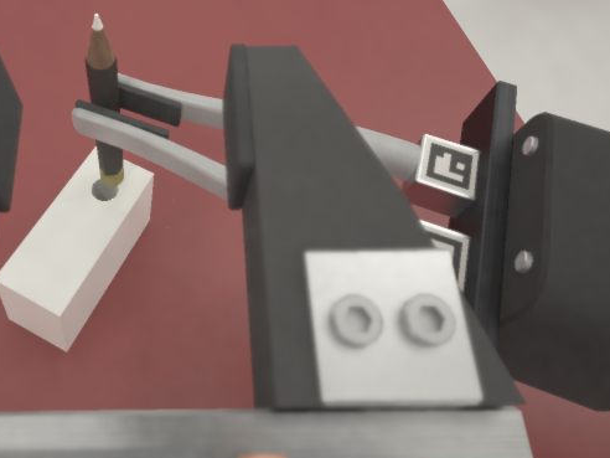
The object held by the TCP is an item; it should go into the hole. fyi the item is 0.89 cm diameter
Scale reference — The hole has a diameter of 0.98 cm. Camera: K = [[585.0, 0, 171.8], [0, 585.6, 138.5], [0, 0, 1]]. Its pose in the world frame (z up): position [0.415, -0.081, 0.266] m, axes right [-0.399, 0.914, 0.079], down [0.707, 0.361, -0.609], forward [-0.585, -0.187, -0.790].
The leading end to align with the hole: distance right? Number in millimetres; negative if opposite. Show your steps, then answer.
Leading end at [112, 177], hole at [104, 189]
Gap along the axis ≈ 1.3 mm
Pushed straight in, it lands at [112, 179]
Its miss has a component of 7.6 px right
Scale that way ≈ 2.65 px/mm
Offset = 7.6 / 2.65 = 2.9 mm
So: -2.9

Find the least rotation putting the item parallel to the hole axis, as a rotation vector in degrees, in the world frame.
[0, -6, 0]

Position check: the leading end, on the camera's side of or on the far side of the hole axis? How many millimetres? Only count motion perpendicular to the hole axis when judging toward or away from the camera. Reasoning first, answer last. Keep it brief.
Leading end at [112, 177], hole at [104, 189]
Gap along the axis ≈ 1.3 mm
Pushed straight in, it lands at [112, 179]
Its miss has a component of 10.2 px away from the camera
Scale that way ≈ 2.22 px/mm
Offset = 10.2 / 2.22 = 4.6 mm
So: Far side, 4.6 mm

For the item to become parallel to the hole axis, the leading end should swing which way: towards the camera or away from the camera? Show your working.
If it were straight, the item would be seen about 34° from end-on
It's seen about 28° from end-on
Its back end leans 34 - 28 = 6° towards the camera, so its leading end points away from the camera
So: Towards

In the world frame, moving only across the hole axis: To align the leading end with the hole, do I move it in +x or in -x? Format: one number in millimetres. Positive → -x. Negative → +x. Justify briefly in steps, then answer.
Move right ≈ -2.9 mm, along [-0.47, 0.88, 0.00]
Move away from the camera ≈ -4.6 mm, along [-0.88, -0.47, 0.00]
x: -2.9 × -0.47 + -4.6 × -0.88 = 5.4 mm
So: -5.4

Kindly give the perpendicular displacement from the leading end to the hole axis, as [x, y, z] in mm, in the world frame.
[5.4, -0.4, 0.0]

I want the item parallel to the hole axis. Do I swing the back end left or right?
Right

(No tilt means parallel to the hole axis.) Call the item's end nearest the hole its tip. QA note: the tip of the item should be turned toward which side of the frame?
Left

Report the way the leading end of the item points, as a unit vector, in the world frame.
[-0.11, -0.01, -0.99]

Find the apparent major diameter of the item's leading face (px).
18 px

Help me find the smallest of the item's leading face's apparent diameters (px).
16 px

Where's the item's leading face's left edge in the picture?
[103, 177]

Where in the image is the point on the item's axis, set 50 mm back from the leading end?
[104, 100]

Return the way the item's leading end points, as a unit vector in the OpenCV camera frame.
[-0.04, 0.52, 0.85]

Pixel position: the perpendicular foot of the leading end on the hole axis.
[104, 187]

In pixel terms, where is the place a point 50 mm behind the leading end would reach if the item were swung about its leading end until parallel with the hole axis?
[112, 88]
